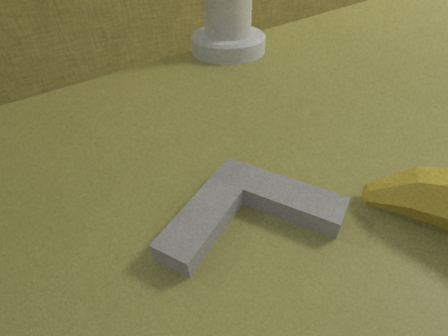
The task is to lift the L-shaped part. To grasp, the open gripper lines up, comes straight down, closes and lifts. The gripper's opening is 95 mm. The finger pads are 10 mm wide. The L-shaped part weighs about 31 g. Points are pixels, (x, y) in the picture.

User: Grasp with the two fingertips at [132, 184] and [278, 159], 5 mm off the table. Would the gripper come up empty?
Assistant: Yes.
